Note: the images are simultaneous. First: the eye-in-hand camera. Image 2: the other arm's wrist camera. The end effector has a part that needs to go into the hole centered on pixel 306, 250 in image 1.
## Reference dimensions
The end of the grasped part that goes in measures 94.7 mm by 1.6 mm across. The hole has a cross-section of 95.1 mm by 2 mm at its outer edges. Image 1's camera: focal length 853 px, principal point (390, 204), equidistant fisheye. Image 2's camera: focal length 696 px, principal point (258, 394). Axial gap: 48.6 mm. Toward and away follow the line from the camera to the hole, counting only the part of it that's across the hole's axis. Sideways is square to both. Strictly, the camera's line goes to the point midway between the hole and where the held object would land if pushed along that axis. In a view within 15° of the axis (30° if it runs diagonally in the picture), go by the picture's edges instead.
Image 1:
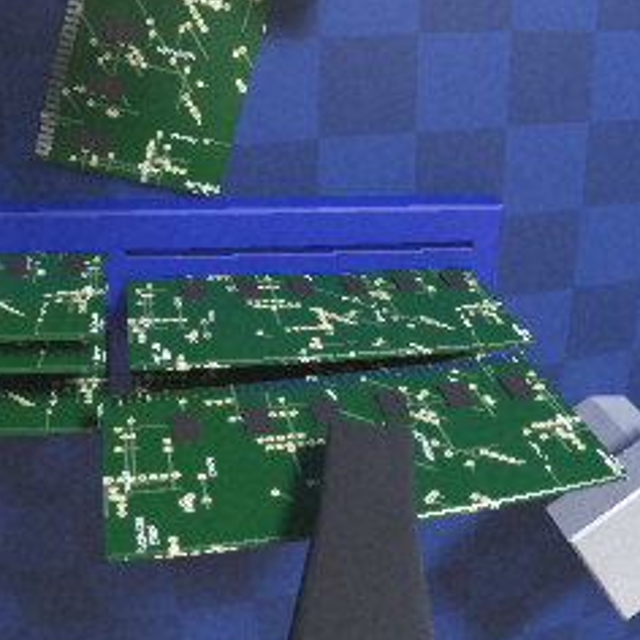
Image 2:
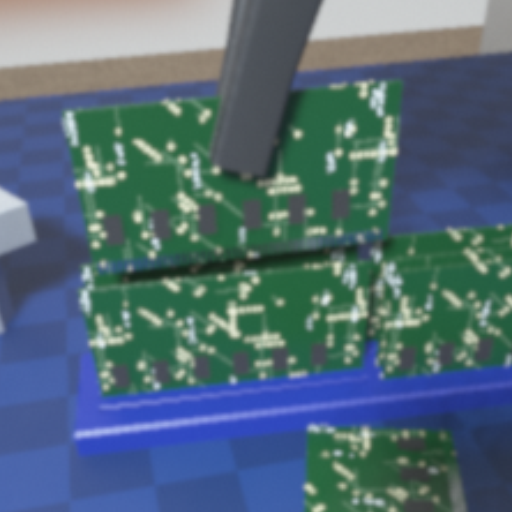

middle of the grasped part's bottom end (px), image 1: (322, 378)
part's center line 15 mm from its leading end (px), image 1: (338, 416)
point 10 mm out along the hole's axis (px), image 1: (314, 265)
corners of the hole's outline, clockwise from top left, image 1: (132, 250), (466, 242), (465, 248), (132, 258)
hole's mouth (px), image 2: (236, 394)
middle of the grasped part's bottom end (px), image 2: (244, 255)
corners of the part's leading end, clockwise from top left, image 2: (102, 271), (378, 238), (380, 240), (103, 274)
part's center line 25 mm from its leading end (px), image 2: (241, 180)
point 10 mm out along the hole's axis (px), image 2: (235, 371)
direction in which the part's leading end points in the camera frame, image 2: [0.03, 0.77, 0.64]
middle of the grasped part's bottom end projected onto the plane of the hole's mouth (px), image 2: (250, 375)
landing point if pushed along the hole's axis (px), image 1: (281, 284)

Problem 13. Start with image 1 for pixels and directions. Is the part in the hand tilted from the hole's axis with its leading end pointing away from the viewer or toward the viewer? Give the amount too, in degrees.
0°

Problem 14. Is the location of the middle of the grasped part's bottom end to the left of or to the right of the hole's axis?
left

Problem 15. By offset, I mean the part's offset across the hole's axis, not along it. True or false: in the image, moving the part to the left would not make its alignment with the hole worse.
False

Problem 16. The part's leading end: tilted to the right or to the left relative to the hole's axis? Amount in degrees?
0°

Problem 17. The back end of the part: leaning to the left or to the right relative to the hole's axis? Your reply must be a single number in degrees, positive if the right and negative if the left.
0

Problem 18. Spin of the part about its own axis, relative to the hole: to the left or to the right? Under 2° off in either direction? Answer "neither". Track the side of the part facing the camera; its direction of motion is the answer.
left

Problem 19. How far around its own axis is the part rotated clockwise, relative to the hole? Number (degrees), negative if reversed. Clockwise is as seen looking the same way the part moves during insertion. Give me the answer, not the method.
-3

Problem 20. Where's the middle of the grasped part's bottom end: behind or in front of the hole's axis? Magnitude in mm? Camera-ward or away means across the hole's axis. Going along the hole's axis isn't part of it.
behind, 6.0 mm
